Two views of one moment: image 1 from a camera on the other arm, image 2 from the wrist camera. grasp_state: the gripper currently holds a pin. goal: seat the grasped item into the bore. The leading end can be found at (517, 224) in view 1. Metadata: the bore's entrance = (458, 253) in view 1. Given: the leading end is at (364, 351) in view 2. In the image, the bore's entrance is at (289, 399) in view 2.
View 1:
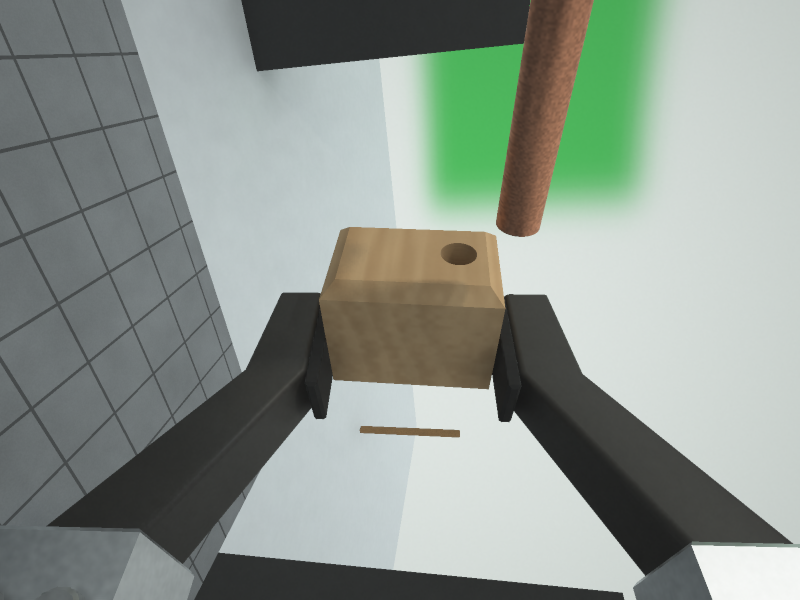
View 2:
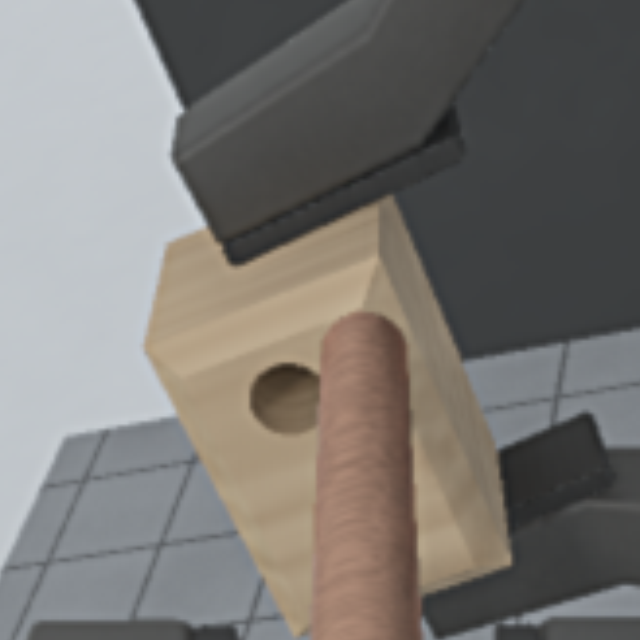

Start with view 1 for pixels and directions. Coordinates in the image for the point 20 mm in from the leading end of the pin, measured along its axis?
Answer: (553, 40)
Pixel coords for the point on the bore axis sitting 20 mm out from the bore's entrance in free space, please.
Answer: (471, 122)
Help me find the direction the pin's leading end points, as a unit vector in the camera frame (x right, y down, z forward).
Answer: [0.01, 0.73, 0.68]
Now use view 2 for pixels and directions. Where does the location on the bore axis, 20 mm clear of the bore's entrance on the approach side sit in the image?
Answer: (278, 553)
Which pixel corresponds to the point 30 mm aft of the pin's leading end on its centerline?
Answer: (366, 630)
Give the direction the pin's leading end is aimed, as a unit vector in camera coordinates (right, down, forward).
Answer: [0.01, -0.57, 0.82]
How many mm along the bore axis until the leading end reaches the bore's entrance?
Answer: 10.9 mm
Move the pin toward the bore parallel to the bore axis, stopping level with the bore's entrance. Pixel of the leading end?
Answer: (363, 279)
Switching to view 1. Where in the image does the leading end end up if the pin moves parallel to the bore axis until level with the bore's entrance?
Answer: (504, 291)
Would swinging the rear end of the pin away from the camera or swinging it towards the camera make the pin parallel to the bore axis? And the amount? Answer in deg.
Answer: 0°
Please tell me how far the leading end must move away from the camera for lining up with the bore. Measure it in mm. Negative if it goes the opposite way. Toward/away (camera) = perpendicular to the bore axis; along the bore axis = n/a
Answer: 7.2
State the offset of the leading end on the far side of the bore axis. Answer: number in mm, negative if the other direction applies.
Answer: -7.2
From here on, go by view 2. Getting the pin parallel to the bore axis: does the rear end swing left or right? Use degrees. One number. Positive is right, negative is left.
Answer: 0
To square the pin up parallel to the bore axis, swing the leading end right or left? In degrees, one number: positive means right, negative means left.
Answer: 0
